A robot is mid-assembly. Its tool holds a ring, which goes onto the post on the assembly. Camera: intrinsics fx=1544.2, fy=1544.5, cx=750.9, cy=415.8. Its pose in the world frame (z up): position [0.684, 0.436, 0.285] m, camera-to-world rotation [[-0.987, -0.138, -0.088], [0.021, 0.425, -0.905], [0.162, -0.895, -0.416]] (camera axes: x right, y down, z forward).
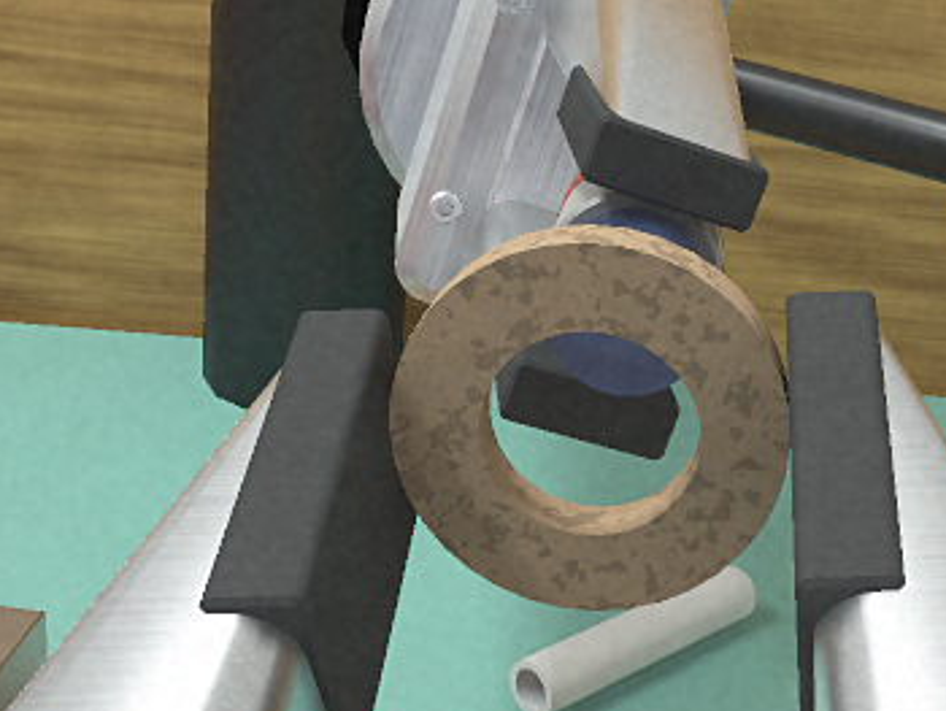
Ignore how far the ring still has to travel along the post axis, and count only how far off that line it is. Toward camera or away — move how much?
0.7 mm toward the camera.
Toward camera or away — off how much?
0.7 mm away from the camera.
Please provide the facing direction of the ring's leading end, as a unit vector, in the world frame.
[-0.04, -1.00, -0.03]
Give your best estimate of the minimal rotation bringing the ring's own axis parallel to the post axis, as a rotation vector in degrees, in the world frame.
[5, 0, 2]
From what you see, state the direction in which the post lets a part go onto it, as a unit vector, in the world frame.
[0.00, -0.99, -0.11]
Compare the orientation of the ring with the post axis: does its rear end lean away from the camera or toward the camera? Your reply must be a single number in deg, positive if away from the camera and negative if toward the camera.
4.8
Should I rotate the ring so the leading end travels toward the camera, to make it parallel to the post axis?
No
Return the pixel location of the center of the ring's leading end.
[596, 410]
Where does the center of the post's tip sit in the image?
[628, 318]
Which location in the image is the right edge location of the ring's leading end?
[786, 442]
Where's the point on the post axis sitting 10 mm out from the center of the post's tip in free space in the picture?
[624, 345]
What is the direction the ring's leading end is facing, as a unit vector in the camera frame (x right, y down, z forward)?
[0.01, -0.39, 0.92]
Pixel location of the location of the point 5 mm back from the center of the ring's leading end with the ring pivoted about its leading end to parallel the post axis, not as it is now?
[593, 430]
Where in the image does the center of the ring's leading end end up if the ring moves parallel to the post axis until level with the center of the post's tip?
[612, 322]
